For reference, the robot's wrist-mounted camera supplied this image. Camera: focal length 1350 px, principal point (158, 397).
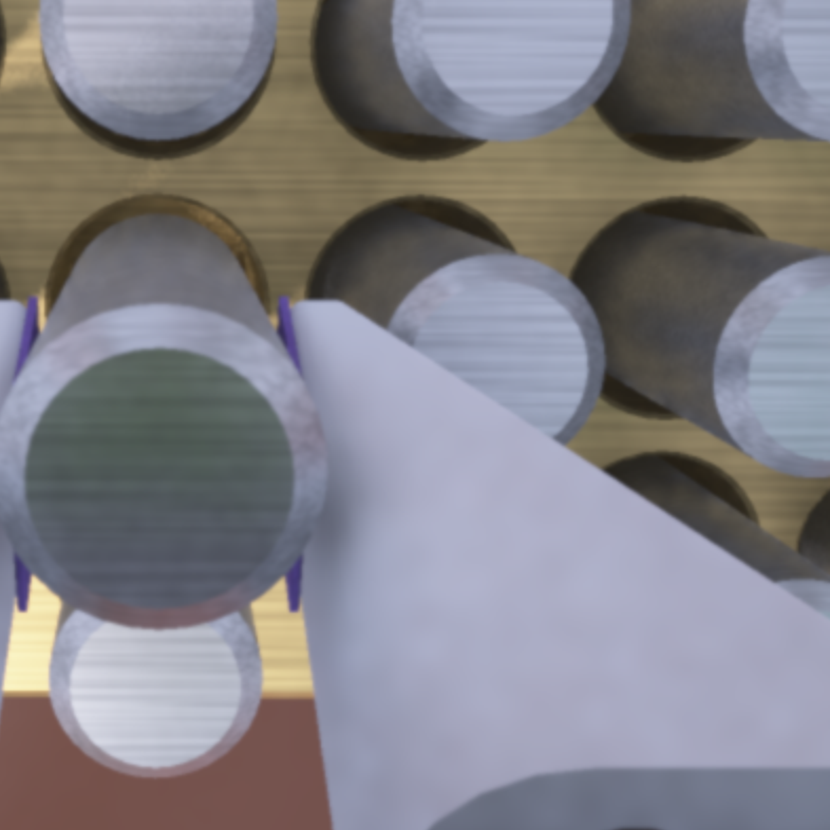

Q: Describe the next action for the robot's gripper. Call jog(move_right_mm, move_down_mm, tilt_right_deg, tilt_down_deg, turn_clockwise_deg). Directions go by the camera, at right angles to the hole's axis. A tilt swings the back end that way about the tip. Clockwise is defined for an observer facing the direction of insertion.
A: jog(0.0, 1.0, 0, 0, 0)

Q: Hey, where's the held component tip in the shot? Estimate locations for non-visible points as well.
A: (157, 302)

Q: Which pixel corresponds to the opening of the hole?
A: (157, 307)

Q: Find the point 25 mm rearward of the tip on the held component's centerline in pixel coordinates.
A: (157, 344)

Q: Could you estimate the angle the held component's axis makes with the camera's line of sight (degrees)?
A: 8

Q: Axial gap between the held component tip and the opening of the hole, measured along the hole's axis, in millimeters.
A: Hard to tell when looking along the axis: roughly 0 to 13 mm. A side view would settle it.

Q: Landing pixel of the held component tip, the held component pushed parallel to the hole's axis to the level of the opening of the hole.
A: (157, 297)
